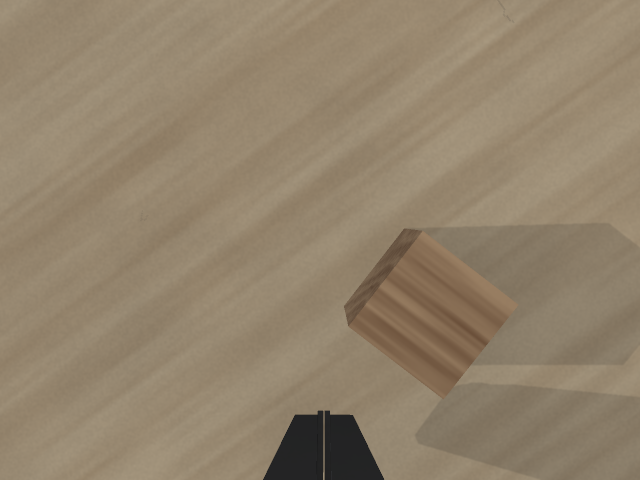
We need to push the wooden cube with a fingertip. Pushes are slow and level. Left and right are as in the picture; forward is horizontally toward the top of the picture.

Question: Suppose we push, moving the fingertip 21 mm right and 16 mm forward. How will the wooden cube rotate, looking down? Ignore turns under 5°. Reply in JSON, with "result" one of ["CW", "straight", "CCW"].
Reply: {"result": "CCW"}
